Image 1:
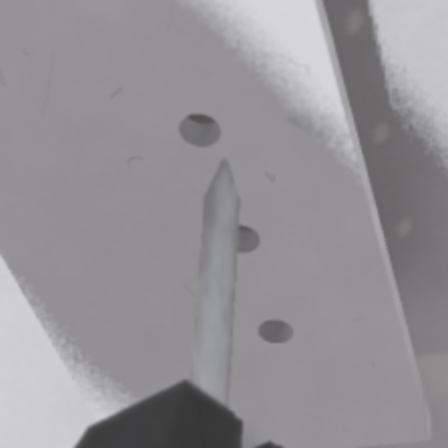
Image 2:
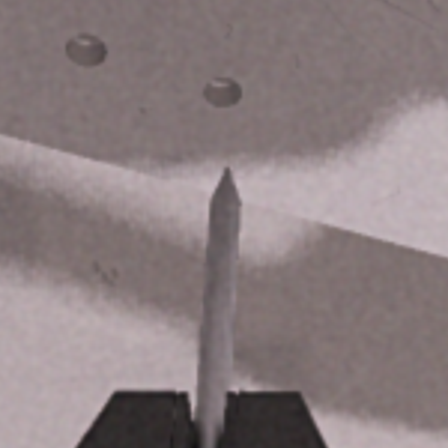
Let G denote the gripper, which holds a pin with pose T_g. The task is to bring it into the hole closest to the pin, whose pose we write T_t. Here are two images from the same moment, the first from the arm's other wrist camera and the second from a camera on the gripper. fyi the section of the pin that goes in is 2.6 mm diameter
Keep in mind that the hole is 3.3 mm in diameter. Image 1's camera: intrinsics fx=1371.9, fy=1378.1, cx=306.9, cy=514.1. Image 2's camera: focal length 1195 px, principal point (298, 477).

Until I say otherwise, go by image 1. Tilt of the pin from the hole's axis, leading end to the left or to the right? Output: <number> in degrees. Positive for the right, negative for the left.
-3
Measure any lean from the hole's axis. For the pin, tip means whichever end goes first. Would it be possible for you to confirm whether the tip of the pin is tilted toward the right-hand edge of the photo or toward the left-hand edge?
It is tilted toward the left-hand edge.
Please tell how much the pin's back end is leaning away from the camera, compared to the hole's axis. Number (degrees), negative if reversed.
2
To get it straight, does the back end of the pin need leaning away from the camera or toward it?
Toward the camera
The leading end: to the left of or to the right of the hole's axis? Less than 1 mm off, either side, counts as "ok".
right
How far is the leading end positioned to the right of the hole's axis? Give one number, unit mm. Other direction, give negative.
2
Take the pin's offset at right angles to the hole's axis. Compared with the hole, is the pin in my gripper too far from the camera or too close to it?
It's too close to the camera.
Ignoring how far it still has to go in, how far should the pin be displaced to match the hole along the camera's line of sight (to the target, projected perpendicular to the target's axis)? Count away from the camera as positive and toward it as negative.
+2 mm
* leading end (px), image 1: (224, 160)
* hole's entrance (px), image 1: (199, 130)
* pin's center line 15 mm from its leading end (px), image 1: (214, 321)
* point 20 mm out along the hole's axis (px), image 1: (170, 327)
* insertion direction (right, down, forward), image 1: [0.06, -0.83, 0.55]
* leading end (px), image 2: (227, 168)
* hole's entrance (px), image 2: (223, 92)
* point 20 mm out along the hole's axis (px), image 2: (227, 275)
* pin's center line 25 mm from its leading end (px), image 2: (211, 415)
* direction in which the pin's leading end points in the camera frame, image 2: [0.02, -0.86, 0.51]
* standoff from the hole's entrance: 5 mm
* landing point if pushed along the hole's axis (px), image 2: (226, 122)
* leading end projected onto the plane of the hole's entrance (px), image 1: (231, 110)
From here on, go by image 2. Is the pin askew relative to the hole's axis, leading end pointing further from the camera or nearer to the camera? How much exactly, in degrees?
0°
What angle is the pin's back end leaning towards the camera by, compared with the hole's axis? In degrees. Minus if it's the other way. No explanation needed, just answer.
0
